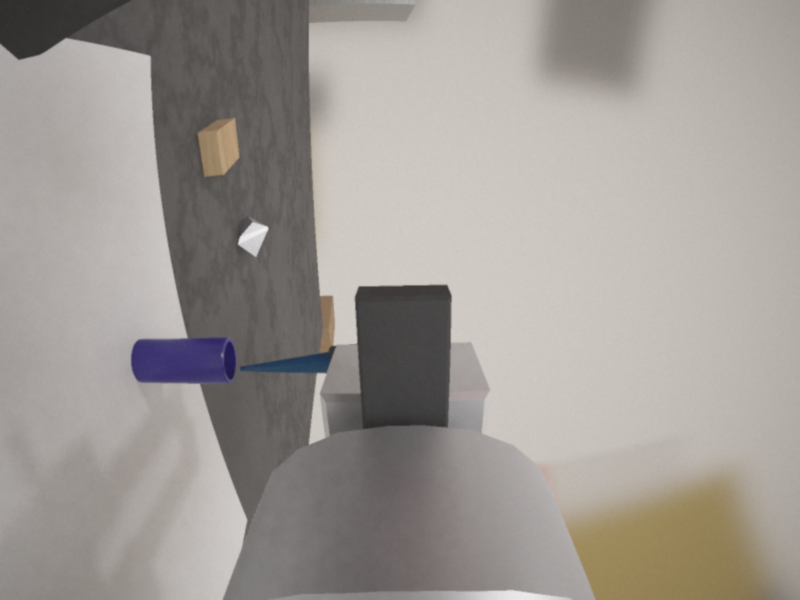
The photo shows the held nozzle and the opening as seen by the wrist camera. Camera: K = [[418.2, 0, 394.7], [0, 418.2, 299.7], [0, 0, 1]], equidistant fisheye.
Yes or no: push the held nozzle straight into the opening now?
No. Tilt the held nozzle's tail end 2.7° down in the image and 8.4° closer to the camera, pivoting on its tip. Shift the held nozzle 3 mm up in the image and 4 mm closer to the camera. Then slide it straight in.
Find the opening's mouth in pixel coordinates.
(230, 360)
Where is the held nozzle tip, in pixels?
(240, 368)
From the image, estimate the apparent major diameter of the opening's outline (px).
39 px
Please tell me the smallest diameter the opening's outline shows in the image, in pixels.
12 px
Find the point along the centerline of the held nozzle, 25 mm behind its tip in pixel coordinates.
(312, 363)
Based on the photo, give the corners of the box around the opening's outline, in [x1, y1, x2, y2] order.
[223, 341, 235, 379]
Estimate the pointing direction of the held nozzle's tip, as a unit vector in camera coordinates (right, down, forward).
[-0.97, 0.06, -0.23]
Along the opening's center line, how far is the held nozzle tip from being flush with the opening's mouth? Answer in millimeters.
2 mm
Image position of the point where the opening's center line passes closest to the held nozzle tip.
(236, 360)
